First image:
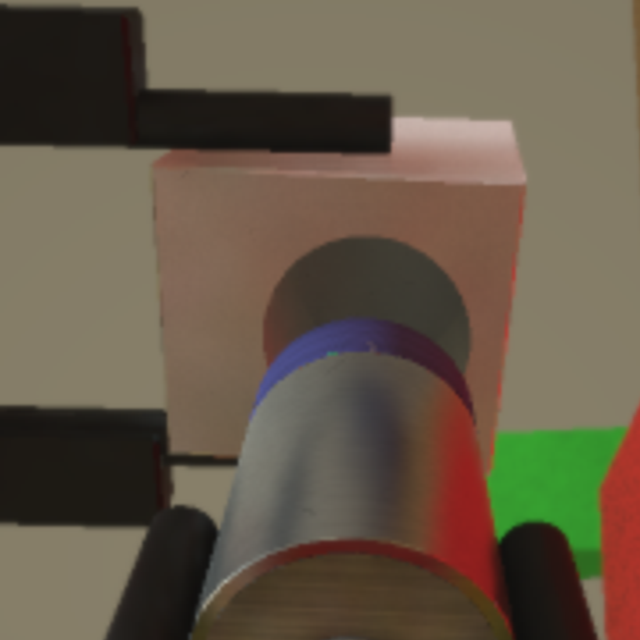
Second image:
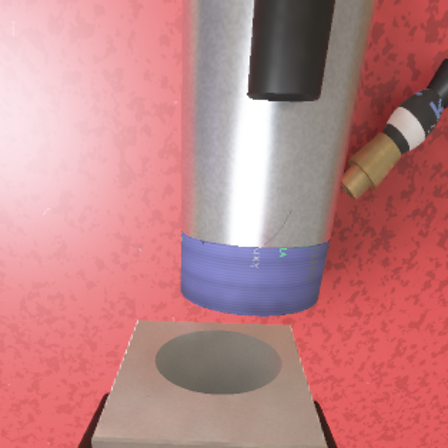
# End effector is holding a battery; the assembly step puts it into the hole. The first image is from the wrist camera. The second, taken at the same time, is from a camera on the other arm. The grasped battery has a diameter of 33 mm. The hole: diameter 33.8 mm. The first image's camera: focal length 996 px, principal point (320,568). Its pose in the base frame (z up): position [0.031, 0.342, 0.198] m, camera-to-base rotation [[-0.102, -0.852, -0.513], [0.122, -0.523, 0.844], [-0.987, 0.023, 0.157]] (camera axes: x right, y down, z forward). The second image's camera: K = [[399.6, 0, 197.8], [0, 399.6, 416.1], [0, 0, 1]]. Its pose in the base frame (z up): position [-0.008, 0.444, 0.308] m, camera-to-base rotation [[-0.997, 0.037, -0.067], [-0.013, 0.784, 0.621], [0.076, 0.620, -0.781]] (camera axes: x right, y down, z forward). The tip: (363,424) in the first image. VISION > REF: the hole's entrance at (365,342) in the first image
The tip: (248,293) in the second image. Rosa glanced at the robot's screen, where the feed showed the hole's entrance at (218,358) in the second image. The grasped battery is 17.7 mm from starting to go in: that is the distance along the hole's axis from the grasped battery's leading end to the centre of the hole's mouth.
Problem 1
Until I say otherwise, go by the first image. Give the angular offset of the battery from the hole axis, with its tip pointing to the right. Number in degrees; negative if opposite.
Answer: -4
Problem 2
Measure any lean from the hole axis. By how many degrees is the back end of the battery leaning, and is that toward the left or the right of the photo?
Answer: 4°, toward the right.
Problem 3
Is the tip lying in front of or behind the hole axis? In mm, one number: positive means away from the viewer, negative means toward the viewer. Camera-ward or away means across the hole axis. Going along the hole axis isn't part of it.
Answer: 6.2
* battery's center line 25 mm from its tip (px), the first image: (359,505)
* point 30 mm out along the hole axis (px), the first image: (347,415)
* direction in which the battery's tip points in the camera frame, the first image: [0.06, -0.54, 0.84]
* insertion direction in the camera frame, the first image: [0.12, -0.52, 0.84]
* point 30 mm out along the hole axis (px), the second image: (224,240)
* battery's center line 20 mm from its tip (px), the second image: (257,200)
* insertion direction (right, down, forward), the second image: [-0.01, 0.78, 0.62]
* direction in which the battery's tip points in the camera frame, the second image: [-0.03, 0.82, 0.57]
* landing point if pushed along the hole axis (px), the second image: (242,356)
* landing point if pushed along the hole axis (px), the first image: (372,381)
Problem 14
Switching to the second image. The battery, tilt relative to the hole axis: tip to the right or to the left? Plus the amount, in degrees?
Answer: left, 1°
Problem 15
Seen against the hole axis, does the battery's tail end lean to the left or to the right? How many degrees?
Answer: right, 1°
